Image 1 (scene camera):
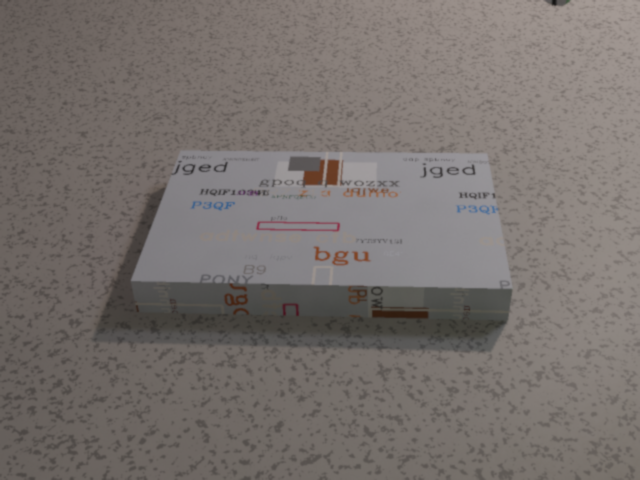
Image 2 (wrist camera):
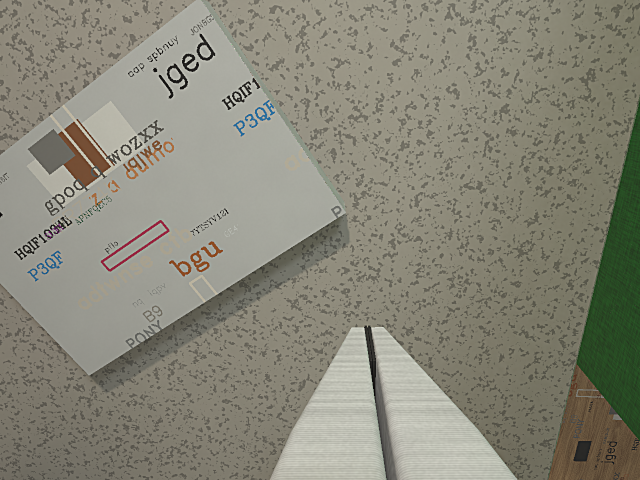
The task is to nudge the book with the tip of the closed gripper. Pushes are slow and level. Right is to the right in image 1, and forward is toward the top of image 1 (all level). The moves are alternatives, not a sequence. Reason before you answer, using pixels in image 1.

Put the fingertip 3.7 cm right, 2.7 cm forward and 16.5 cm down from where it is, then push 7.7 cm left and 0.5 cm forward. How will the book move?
Center of mass: [326, 226]
Path: [573, 273] to [431, 270]
Looking along the push, its line passes 3.4 cm left of the center of mass.
Pushing on the left turns it clockwise.
Answer: It slides, and turns clockwise by about 10° (seen from above).

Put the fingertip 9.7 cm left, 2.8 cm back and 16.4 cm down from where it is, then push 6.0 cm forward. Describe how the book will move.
Center of mass: [326, 226]
Path: [328, 348] to [327, 272]
The line of the push goes through the center of mass.
That leaves almost no lever to turn it.
Answer: It slides along with almost no turn.

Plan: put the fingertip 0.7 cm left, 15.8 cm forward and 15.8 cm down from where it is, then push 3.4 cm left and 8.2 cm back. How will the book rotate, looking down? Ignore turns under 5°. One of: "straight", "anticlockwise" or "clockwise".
Center of mass: [326, 226]
Path: [461, 143] to [422, 215]
Looking along the push, its line passes 5.0 cm left of the center of mass.
Pushing on the left turns it clockwise.
Answer: clockwise

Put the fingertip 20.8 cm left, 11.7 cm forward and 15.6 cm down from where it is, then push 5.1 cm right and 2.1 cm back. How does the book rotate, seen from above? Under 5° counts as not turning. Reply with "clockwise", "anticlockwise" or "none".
Center of mass: [326, 226]
Path: [149, 181] to [227, 198]
Looking along the push, its line passes 0.2 cm left of the center of mass.
That leaves almost no lever to turn it.
Answer: none

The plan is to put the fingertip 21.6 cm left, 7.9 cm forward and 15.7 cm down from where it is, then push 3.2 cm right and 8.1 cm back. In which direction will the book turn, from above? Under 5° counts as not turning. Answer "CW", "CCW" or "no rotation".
Center of mass: [326, 226]
Path: [126, 217] to [159, 306]
Looking along the push, its line passes 10.7 cm right of the center of mass.
Pushing on the right turns it counterclockwise.
Answer: CCW
